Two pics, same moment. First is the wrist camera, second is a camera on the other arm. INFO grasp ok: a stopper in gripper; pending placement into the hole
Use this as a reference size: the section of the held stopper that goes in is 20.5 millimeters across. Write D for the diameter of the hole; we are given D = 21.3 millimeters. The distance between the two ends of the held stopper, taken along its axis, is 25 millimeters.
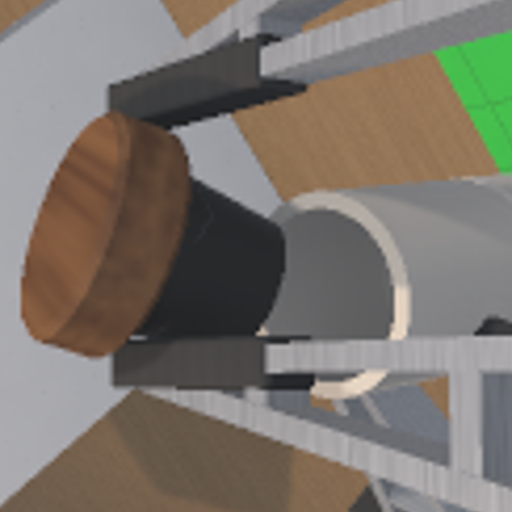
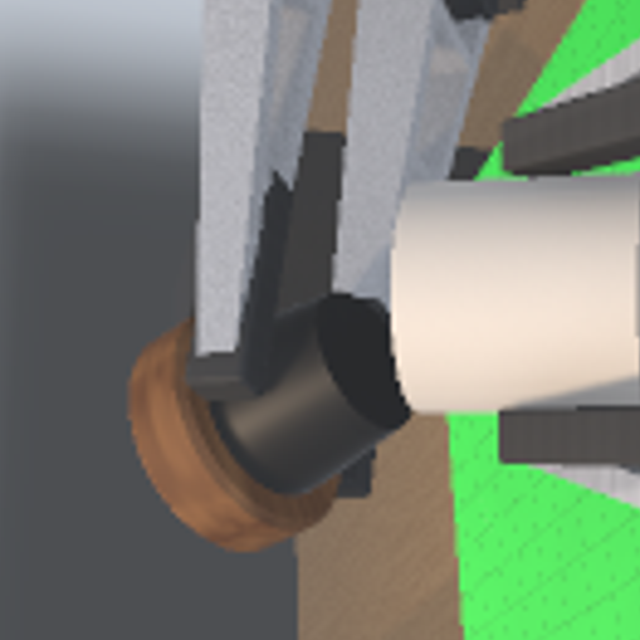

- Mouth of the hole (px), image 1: (322, 296)
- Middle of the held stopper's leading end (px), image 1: (246, 286)
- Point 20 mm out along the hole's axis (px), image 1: (197, 315)
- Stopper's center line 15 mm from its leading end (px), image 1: (138, 249)
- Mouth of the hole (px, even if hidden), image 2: (418, 298)
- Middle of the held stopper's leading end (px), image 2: (366, 359)
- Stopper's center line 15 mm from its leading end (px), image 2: (269, 412)
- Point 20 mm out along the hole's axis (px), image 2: (250, 301)
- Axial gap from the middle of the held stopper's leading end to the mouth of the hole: 5.8 mm
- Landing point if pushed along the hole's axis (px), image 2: (417, 359)
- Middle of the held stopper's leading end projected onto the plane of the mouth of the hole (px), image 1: (280, 281)

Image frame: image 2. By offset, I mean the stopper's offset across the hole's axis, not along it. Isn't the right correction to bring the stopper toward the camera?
No

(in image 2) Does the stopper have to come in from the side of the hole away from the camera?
No

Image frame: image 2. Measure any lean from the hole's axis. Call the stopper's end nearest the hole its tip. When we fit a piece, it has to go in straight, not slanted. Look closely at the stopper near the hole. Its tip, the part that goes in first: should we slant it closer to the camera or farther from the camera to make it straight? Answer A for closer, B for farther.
B

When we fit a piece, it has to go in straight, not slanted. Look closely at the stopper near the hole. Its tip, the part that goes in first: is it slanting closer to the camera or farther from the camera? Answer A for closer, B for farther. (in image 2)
A

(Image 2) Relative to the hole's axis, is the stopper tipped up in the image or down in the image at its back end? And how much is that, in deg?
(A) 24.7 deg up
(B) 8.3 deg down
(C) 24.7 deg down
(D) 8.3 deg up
C

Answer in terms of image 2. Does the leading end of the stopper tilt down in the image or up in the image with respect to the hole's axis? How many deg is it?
24.7 deg up
